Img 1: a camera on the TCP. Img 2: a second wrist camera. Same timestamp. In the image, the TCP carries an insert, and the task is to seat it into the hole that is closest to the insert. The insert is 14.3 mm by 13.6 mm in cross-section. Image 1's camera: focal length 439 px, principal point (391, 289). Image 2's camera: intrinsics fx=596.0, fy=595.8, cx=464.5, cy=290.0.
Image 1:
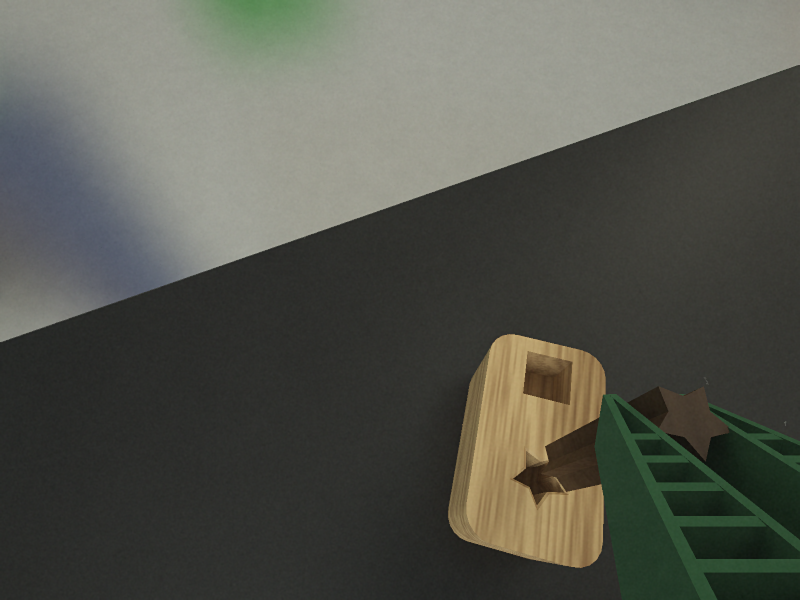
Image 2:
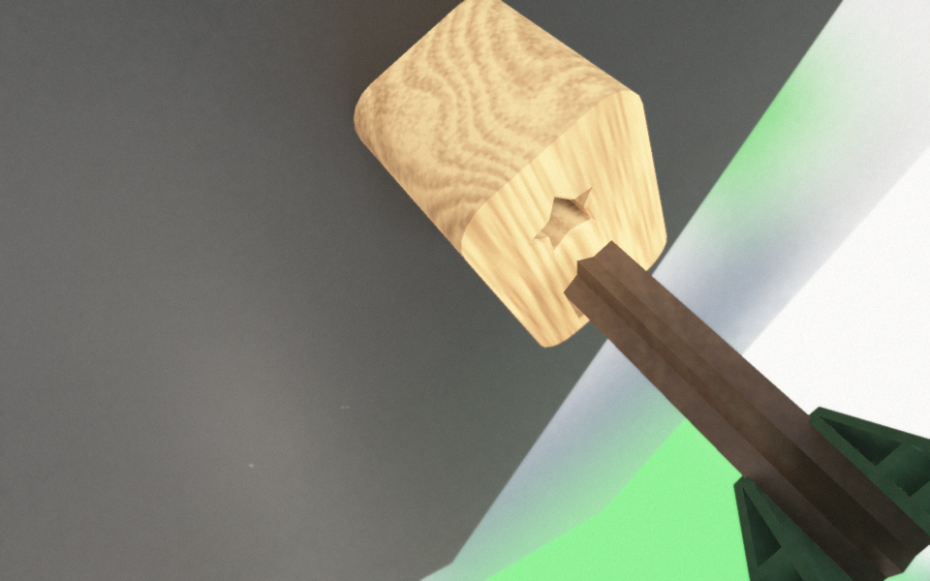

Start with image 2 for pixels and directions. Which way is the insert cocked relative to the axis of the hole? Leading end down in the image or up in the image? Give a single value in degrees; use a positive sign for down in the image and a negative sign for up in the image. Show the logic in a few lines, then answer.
Leading end at (591, 269)
50 mm back along its center line: (798, 466)
If it were straight, that would be at (796, 467)
The difference has a component of 2.2 px up in the image
At about 6.38 px/mm, that's 2.2 / 6.38 = 0.3 mm
Its tail end leans asin(0.3 / 50) = 0° that way
Final answer: 0
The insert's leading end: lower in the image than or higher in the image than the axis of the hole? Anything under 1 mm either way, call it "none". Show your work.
Leading end at (591, 269), hole at (567, 221)
Gap along the axis ≈ 10.6 mm
Pushed straight in, it lands at (558, 237)
Its miss has a component of 18.1 px down in the image
Scale that way ≈ 4.82 px/mm
Offset = 18.1 / 4.82 = 3.8 mm
Final answer: lower
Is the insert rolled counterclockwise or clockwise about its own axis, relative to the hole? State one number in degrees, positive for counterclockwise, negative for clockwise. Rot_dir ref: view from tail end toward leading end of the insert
14
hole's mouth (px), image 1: (540, 476)
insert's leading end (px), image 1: (561, 466)
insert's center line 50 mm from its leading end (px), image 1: (642, 436)
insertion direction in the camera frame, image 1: [-0.02, 0.48, 0.88]
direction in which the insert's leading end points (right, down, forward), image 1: [-0.02, 0.48, 0.88]
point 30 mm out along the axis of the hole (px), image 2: (671, 318)
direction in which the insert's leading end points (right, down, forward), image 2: [-0.55, -0.65, 0.52]
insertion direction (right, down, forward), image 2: [-0.55, -0.65, 0.52]
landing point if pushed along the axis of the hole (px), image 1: (550, 470)
